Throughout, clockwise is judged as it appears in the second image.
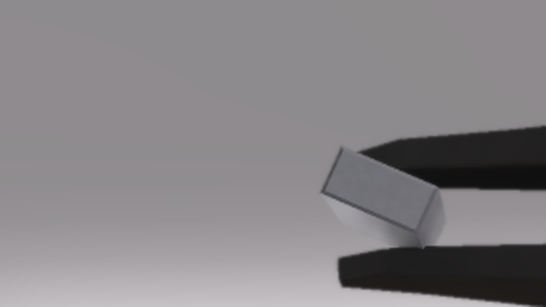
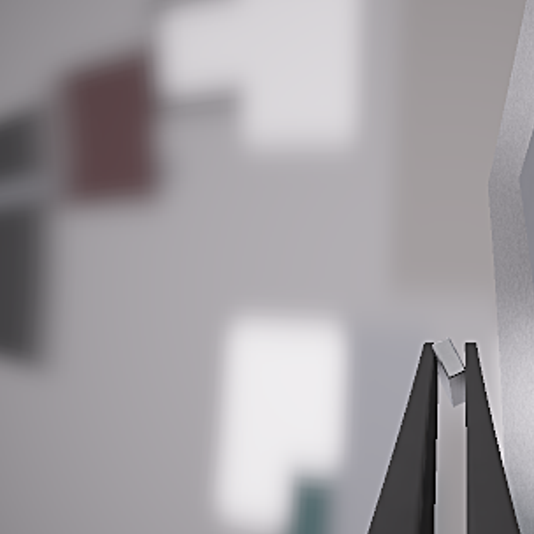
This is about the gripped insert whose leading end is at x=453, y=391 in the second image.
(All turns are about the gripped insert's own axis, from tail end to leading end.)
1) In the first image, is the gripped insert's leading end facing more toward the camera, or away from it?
toward

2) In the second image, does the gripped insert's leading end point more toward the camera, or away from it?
away

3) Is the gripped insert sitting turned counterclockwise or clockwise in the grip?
counterclockwise
